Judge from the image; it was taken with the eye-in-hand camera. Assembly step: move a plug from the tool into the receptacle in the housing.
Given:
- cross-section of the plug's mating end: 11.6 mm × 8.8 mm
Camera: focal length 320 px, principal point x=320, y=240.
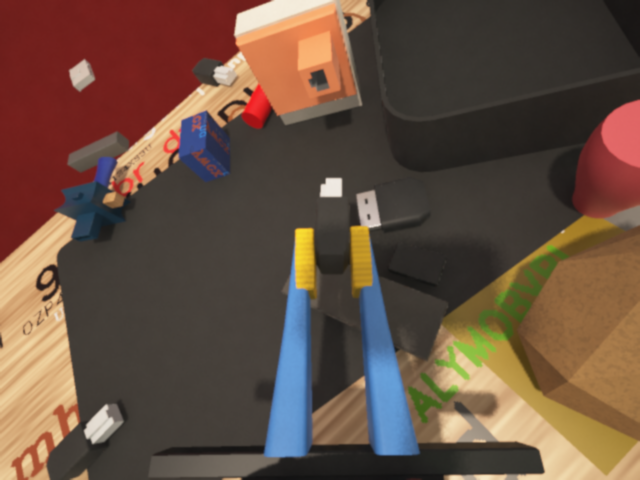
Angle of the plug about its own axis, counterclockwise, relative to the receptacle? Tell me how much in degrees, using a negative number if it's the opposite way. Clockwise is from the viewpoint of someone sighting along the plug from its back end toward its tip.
-15
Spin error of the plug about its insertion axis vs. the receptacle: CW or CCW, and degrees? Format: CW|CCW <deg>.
CW 15
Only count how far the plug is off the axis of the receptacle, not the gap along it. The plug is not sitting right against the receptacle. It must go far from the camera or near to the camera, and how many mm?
Near to the camera, by 4.2 mm.
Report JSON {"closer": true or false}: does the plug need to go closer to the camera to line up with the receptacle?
{"closer": true}
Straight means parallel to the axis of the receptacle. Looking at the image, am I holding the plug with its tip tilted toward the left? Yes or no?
No
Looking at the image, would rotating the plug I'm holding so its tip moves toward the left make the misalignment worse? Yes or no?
No
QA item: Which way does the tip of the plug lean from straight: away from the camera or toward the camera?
The tip leans 17° away from the camera.
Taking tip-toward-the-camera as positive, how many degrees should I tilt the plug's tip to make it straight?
17 degrees
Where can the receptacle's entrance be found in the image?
x=320, y=80
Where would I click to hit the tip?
x=333, y=188
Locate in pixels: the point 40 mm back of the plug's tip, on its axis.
x=331, y=259
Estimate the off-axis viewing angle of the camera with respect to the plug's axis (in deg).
39 degrees
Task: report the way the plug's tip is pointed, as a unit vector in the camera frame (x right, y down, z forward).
[0.05, -0.75, 0.66]
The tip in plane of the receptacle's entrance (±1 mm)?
no
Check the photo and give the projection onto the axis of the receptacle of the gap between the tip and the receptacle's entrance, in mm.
63.2 mm
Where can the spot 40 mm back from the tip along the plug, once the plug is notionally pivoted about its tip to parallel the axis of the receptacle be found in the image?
x=338, y=274
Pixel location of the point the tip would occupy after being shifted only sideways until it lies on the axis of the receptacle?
x=323, y=183
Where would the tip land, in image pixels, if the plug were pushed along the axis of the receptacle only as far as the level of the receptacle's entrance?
x=329, y=87
